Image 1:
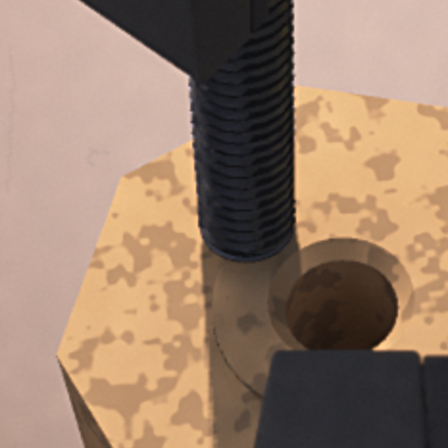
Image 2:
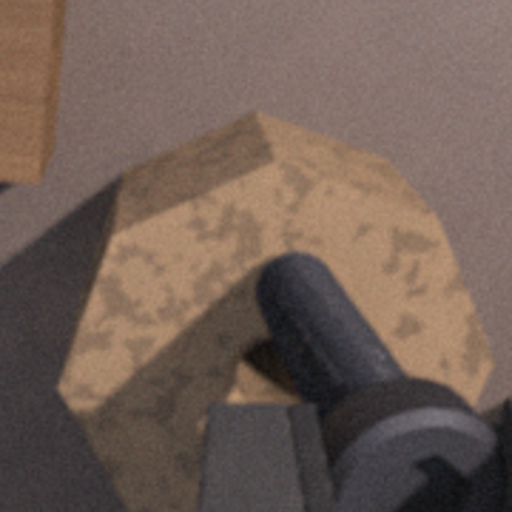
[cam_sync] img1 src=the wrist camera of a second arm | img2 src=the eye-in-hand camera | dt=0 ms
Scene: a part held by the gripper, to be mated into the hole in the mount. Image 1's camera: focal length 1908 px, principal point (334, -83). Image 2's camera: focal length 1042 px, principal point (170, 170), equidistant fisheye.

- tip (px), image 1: (247, 225)
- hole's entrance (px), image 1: (340, 299)
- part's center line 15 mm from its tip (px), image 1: (244, 143)
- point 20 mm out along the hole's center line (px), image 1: (331, 199)
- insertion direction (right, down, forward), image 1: [0.05, 0.69, 0.72]
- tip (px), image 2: (293, 288)
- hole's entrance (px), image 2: (281, 381)
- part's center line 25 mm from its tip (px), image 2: (335, 358)
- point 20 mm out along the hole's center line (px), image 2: (296, 446)
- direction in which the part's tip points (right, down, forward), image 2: [-0.09, -0.24, 0.97]
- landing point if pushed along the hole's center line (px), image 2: (293, 286)
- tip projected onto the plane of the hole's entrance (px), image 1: (247, 229)
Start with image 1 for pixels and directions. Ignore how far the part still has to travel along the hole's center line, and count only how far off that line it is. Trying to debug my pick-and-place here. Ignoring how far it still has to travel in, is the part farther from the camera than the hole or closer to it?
Farther
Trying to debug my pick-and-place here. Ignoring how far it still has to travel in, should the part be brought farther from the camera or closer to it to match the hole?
Closer
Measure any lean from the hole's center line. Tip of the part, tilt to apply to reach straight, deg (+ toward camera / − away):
-4°
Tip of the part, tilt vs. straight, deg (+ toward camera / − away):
4°
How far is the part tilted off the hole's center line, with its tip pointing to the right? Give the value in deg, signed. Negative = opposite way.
-4
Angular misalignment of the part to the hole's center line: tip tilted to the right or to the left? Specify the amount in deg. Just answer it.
4° left
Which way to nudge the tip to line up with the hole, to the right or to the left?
right
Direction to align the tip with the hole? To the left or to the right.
right
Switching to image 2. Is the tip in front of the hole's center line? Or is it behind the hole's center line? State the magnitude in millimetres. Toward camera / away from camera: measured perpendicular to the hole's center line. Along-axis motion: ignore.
14.2 mm in front
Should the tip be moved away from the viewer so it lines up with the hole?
yes
